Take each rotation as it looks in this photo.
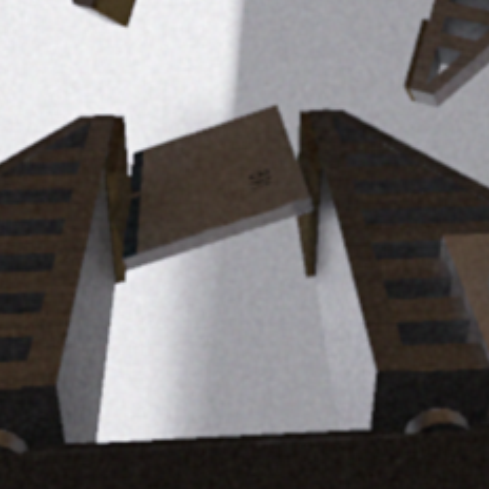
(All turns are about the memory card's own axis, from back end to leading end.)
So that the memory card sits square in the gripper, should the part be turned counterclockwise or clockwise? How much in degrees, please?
Clockwise, 17°
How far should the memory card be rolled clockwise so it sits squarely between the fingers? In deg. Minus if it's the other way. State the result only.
17
